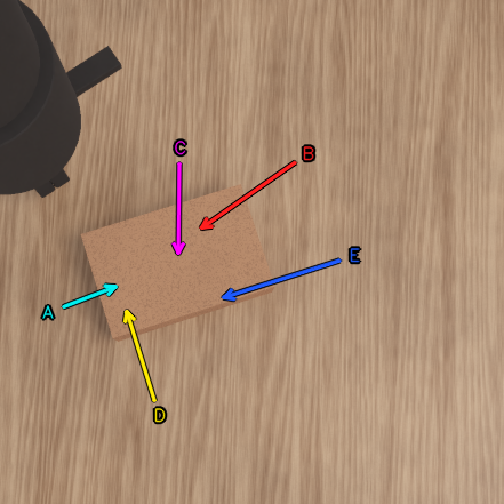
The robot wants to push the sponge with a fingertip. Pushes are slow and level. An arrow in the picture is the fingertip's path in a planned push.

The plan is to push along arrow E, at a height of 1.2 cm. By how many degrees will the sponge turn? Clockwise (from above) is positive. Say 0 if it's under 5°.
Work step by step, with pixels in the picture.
The push goes from (339, 260) to (224, 297).
In the picture, it goes mostly left.
The center of mass is at (178, 264).
The push's line passes below the center of mass.
Pushing left, below the center of mass, turns it clockwise.
Answer: 18
